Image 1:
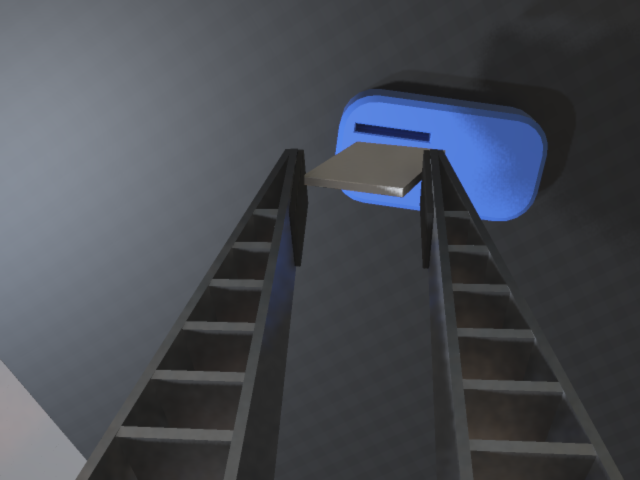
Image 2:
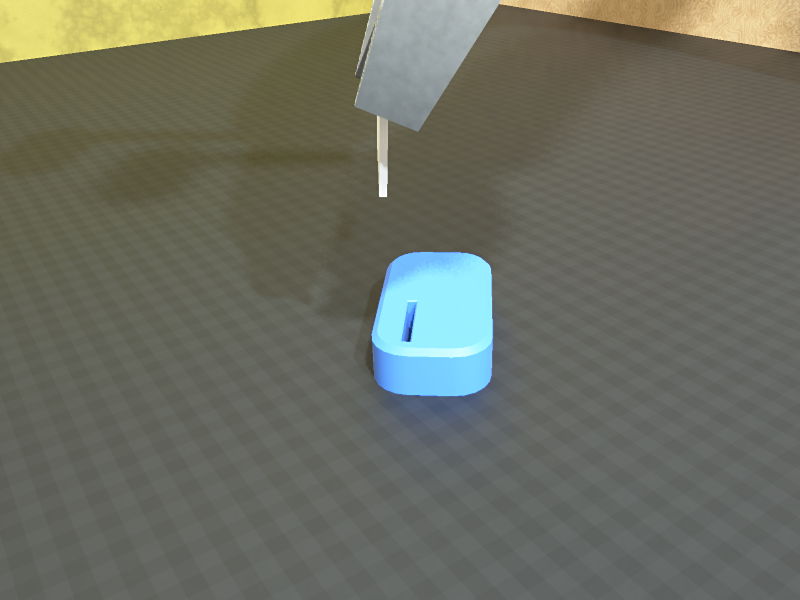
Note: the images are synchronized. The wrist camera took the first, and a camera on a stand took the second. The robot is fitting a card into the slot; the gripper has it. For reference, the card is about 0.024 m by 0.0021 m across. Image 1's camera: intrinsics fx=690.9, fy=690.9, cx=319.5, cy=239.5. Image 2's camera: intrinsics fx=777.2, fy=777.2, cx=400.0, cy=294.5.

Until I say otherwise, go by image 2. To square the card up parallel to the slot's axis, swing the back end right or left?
left
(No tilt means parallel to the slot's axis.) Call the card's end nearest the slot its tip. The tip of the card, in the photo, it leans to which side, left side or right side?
left
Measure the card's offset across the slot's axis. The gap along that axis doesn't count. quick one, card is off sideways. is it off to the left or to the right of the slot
to the left
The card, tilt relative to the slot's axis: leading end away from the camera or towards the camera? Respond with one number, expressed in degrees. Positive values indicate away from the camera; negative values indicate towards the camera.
+21
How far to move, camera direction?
0.8 mm toward the camera.
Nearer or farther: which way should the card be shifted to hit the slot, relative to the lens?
Nearer
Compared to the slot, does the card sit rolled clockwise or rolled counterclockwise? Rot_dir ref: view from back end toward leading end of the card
counterclockwise
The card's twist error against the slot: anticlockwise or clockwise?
The twist error is anticlockwise.
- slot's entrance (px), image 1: (392, 132)
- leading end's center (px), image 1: (400, 149)
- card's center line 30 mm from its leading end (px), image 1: (354, 183)
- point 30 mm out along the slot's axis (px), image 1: (394, 155)
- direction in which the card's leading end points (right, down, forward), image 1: [0.43, -0.36, 0.82]
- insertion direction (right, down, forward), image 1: [0.08, -0.36, 0.93]
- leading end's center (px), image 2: (381, 168)
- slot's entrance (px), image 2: (409, 319)
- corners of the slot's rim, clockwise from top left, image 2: (407, 300), (416, 300), (410, 341), (400, 340)
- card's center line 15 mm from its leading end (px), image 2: (382, 125)
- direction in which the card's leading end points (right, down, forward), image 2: [-0.02, 0.65, 0.76]
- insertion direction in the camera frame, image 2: [0.03, 0.88, 0.48]
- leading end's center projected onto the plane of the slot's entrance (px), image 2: (388, 319)
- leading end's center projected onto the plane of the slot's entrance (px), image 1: (396, 113)
